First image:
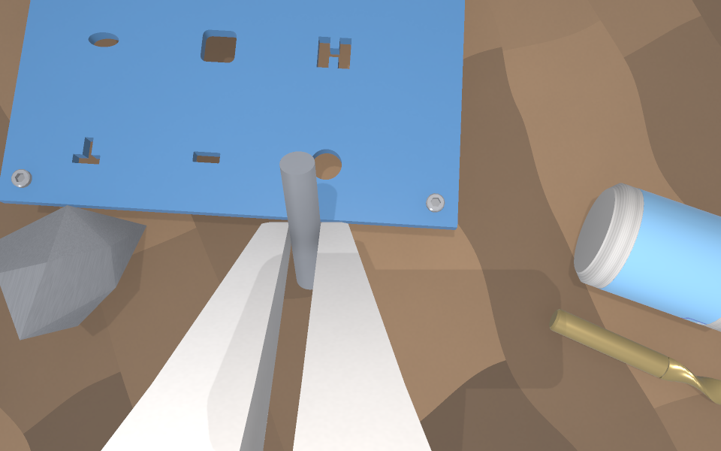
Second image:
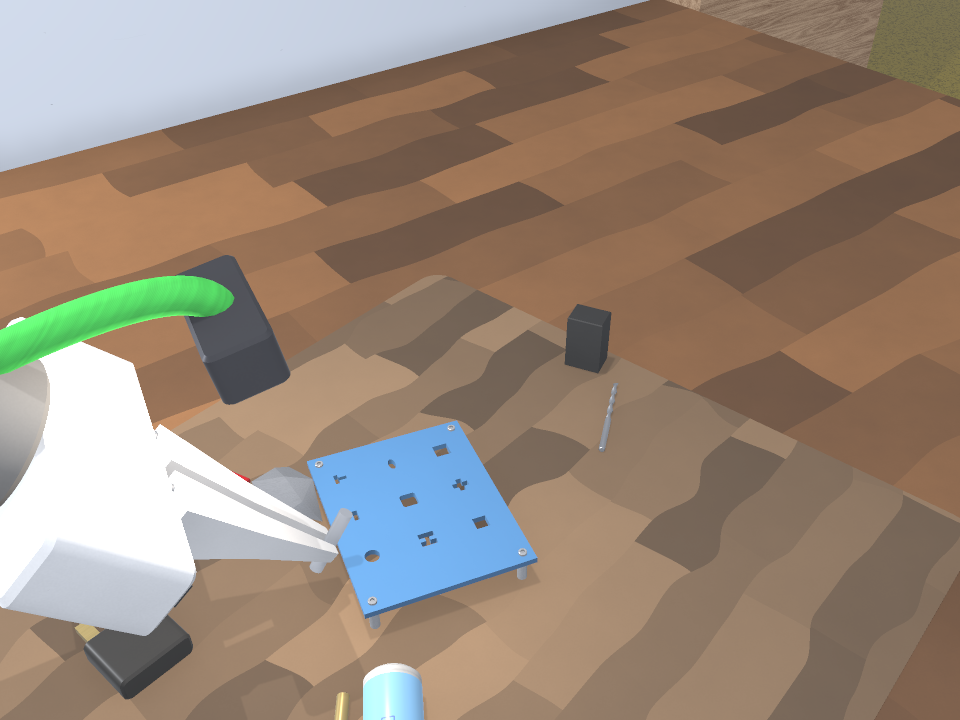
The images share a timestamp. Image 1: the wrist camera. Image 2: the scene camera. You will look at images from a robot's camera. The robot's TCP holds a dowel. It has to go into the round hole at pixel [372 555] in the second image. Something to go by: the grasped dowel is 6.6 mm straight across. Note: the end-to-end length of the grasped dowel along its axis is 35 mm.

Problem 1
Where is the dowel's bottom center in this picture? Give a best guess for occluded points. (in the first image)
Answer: (311, 278)
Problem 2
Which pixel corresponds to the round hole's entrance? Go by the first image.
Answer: (325, 164)
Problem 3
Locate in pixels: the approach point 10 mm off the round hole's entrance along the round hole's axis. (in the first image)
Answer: (323, 151)
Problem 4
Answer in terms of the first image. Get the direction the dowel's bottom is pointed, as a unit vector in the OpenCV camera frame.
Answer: [0.01, 0.67, 0.74]
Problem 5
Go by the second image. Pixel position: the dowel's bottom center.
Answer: (315, 568)
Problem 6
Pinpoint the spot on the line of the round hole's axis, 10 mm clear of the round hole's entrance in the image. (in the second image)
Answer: (370, 542)
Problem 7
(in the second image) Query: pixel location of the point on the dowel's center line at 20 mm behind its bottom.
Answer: (333, 536)
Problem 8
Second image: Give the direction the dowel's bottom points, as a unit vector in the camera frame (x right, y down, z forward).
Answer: [-0.46, 0.82, 0.33]
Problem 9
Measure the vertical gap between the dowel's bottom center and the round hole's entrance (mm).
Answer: 1.9
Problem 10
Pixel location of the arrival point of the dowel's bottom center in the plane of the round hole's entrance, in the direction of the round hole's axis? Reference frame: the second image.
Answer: (316, 571)
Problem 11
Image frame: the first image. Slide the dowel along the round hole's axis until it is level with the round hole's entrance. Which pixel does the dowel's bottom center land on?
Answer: (311, 278)
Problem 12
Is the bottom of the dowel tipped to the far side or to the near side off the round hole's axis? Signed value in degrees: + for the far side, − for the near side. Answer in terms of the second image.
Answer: -9
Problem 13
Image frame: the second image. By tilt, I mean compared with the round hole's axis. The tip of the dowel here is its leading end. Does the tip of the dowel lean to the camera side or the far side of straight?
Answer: It leans to the camera side, by 9°.
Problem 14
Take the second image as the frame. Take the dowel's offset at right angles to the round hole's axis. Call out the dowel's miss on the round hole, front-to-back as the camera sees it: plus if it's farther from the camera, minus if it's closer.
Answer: -3.3 mm
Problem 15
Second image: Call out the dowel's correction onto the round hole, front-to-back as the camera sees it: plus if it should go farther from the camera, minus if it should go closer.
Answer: +3.3 mm
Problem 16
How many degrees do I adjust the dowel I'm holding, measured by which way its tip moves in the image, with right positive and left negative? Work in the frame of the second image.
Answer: 31°
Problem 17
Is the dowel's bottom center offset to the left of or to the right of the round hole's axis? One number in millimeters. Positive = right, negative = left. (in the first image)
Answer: -3.0
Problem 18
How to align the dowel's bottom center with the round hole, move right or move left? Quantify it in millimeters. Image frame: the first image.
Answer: 3.0 mm right
